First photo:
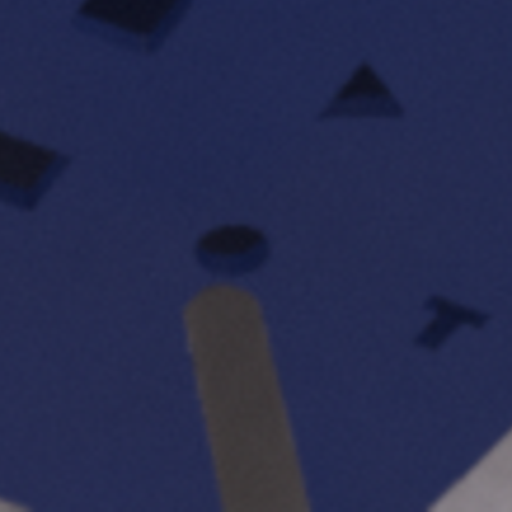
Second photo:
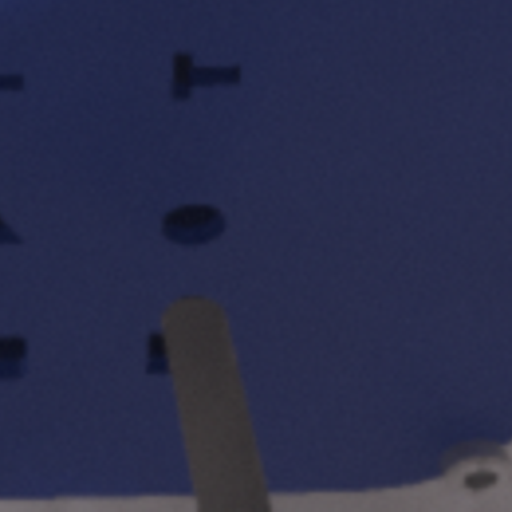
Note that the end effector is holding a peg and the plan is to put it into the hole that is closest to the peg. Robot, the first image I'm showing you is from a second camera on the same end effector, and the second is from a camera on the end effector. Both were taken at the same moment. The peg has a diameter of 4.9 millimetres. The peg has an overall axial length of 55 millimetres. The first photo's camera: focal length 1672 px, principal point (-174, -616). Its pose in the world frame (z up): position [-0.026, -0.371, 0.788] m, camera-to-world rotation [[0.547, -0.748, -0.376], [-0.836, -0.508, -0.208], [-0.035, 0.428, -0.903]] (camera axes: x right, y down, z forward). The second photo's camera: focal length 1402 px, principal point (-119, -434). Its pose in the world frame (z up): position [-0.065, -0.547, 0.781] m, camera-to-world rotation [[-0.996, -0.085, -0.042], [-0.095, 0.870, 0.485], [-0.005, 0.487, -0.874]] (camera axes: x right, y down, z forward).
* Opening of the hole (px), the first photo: (232, 250)
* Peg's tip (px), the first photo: (219, 299)
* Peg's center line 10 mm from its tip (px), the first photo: (253, 454)
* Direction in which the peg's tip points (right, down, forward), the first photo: [0.00, -0.45, 0.89]
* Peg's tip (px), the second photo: (191, 308)
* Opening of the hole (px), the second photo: (193, 225)
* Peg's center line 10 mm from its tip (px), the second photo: (219, 437)
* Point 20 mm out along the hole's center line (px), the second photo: (249, 491)
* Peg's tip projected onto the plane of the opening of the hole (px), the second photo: (179, 247)
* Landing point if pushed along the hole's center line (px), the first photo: (205, 229)
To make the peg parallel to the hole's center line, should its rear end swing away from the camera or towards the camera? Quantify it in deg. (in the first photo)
1.8° towards
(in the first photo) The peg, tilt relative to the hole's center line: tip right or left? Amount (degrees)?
1.6° left
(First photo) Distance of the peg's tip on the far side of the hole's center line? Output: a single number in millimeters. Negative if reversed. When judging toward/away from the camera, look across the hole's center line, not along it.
-2.4
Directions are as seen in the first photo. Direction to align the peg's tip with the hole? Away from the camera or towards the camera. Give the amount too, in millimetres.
2.4 mm away
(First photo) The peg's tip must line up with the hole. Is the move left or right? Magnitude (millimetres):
1.5 mm right
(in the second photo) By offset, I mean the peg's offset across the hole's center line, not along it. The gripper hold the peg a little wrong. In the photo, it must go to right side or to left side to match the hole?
Right side
